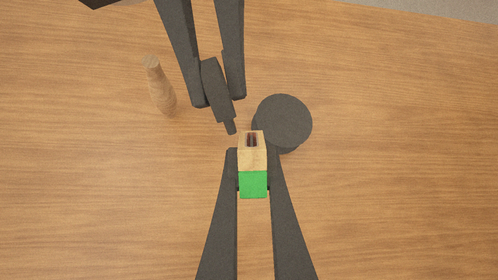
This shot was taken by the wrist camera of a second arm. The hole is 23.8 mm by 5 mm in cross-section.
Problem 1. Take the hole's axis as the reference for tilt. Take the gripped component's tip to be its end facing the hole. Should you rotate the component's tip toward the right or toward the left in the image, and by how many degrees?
Toward the left, 14°

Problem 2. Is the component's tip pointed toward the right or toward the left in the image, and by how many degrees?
Toward the right, 14°

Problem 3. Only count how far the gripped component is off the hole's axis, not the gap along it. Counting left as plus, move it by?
-10.7 mm

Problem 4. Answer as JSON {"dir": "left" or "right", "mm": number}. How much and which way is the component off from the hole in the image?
{"dir": "left", "mm": 10.7}

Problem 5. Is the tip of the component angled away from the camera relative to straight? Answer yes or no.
yes

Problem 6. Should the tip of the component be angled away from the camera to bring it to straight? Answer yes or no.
no

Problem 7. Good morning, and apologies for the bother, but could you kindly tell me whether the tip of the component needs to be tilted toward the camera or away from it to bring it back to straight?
Toward

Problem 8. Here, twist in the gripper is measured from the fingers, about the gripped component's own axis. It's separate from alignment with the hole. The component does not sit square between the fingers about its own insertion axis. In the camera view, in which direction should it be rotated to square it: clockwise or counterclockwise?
Clockwise

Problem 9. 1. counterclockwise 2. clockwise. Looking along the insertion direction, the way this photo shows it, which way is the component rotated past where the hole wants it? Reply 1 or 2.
1

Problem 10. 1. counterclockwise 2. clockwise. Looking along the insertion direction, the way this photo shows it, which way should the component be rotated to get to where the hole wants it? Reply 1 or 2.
2

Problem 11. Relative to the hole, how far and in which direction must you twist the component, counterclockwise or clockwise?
Twist it 8° clockwise.
